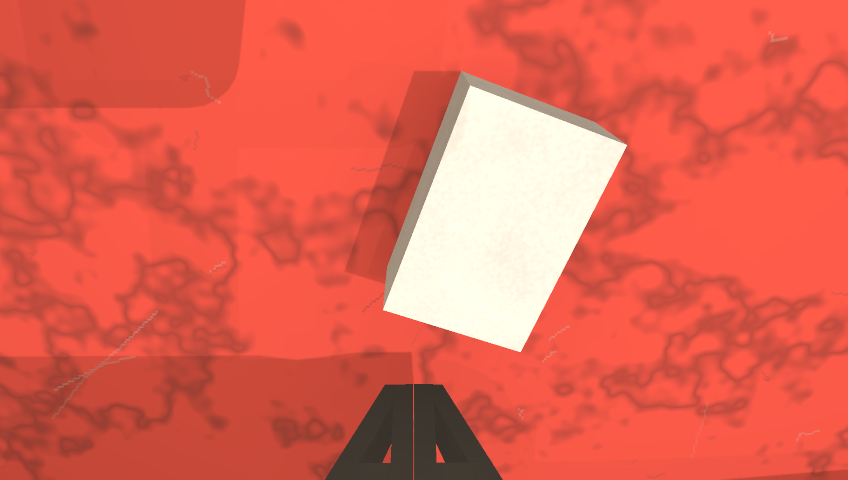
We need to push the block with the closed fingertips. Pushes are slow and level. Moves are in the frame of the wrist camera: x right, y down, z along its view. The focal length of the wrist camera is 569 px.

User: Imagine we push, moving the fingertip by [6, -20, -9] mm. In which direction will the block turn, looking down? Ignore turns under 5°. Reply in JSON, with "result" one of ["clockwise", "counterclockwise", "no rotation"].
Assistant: {"result": "no rotation"}
